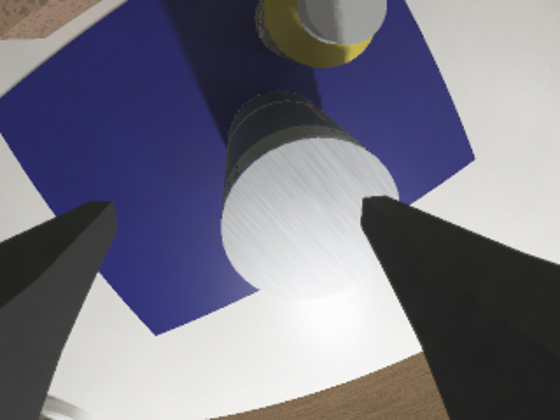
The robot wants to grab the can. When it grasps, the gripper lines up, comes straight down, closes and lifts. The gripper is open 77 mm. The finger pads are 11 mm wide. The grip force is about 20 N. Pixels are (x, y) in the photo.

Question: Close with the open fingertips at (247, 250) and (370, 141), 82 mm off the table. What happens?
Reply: It's held firmly, and lifts cleanly.
